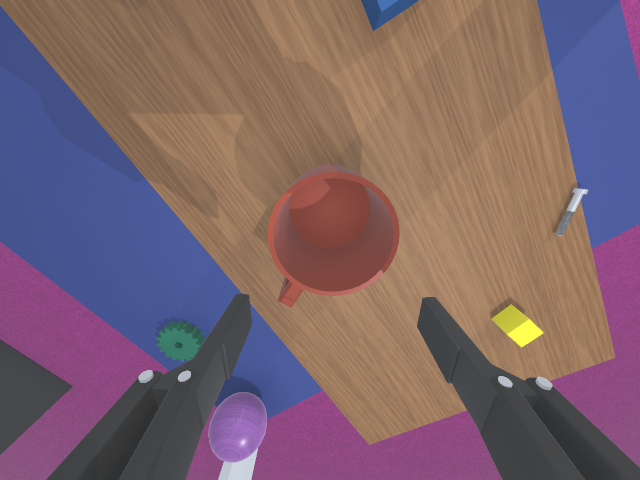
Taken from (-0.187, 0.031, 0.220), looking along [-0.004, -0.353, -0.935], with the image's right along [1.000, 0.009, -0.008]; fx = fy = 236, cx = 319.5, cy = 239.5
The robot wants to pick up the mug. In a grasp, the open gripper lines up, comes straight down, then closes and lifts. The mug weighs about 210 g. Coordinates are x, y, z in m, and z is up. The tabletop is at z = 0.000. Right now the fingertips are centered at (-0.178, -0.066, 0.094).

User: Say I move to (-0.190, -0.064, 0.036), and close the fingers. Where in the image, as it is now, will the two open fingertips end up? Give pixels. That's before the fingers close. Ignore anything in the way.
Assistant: (255, 265) and (380, 267)

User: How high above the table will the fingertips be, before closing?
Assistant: 0.036 m

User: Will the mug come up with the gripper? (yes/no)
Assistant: yes

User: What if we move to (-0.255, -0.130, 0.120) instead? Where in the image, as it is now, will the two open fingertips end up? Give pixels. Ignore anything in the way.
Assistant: (129, 417) and (299, 420)

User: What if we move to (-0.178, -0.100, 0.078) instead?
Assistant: (261, 333) and (404, 336)

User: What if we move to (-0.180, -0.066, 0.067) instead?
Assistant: (257, 287) and (402, 289)

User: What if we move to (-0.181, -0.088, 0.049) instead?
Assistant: (264, 298) and (390, 300)

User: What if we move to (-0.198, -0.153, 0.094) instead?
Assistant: (236, 402) and (376, 404)

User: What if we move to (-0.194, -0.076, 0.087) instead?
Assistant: (232, 315) and (390, 317)
